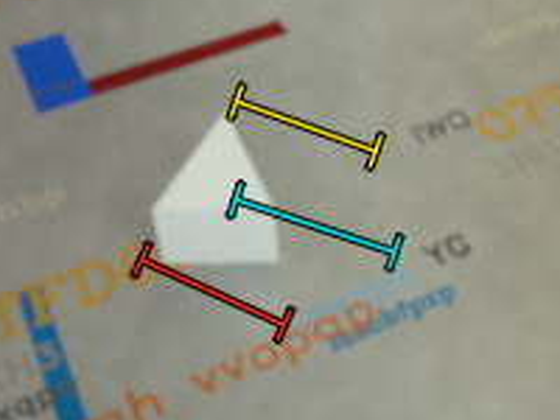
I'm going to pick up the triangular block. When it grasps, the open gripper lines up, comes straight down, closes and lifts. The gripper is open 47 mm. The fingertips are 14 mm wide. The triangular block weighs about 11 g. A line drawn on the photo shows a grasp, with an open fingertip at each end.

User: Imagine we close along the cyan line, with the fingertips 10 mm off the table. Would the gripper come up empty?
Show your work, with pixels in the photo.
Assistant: Open fingertips: (235, 199) and (394, 252)
Way in: a finger hits the triangular block at (216, 187).
Answer: Yes.
